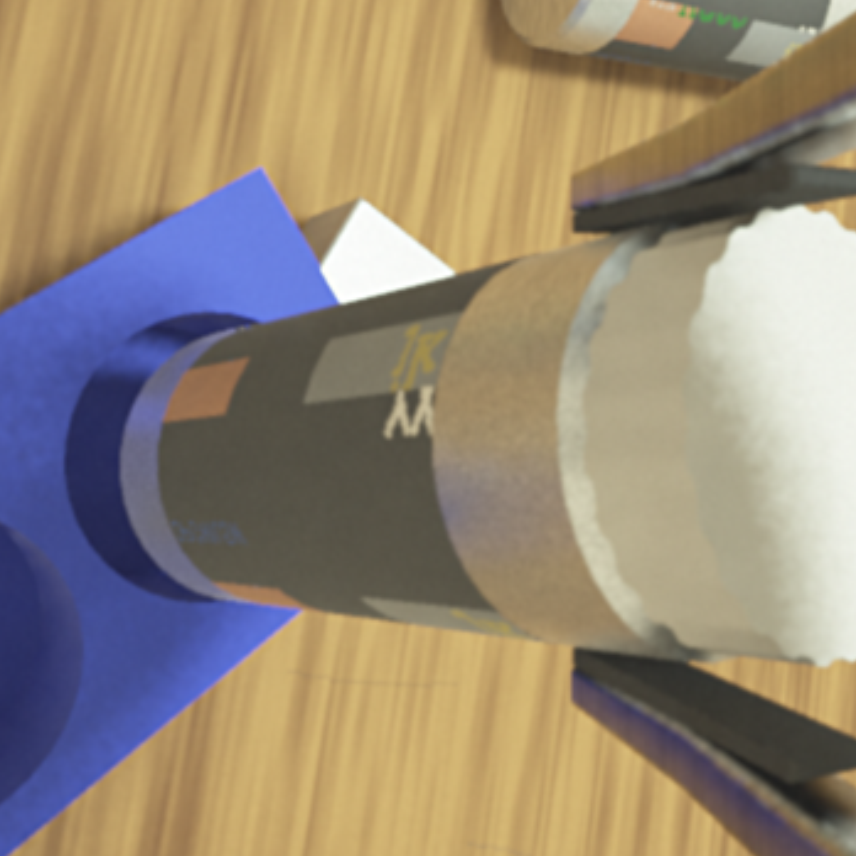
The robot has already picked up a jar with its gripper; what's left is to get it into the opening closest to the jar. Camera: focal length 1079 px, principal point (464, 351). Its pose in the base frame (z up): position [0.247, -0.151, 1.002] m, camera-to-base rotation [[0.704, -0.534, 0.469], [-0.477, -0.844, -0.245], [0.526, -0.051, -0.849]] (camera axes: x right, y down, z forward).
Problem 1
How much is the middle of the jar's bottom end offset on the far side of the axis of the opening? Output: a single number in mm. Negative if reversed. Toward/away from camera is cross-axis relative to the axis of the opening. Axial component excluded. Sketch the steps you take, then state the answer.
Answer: Leading end at (243, 463), opening at (215, 455)
Gap along the axis ≈ 9.2 mm
Pushed straight in, it lands at (226, 462)
Its miss has a component of 12.0 px further from the camera
Scale that way ≈ 5.09 px/mm
Offset = 12.0 / 5.09 = 2.4 mm
So: 2.4

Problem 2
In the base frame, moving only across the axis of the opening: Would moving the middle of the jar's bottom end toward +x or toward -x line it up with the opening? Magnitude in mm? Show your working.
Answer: Move toward the bottom of the picture ≈ -1.0 mm, along [-0.65, -0.76, 0.00]
Move further from the camera ≈ -2.4 mm, along [0.76, -0.65, 0.00]
x: -1.0 × -0.65 + -2.4 × 0.76 = -1.2 mm
So: 1.2 mm -x

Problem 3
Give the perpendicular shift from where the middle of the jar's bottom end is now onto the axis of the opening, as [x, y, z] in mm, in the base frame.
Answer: [-1.2, 2.3, 0.0]

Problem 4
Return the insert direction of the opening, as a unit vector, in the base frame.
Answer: [0.00, 0.00, -1.00]

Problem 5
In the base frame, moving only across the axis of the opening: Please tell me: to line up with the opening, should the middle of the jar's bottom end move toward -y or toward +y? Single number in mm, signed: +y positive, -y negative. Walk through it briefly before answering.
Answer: Move toward the bottom of the picture ≈ -1.0 mm, along [-0.65, -0.76, 0.00]
Move further from the camera ≈ -2.4 mm, along [0.76, -0.65, 0.00]
y: -1.0 × -0.76 + -2.4 × -0.65 = 2.3 mm
So: 2.3

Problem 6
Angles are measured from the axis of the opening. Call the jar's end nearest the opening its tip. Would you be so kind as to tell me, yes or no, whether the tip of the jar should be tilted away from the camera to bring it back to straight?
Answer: Yes

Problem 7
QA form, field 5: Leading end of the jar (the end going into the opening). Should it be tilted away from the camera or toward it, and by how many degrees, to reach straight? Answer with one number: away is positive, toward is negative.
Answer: 9°
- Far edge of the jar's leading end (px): (344, 474)
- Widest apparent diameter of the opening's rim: 293 px
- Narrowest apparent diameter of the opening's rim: 279 px
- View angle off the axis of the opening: 19°
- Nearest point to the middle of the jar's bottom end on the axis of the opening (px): (232, 457)
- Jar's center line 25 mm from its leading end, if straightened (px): (297, 469)
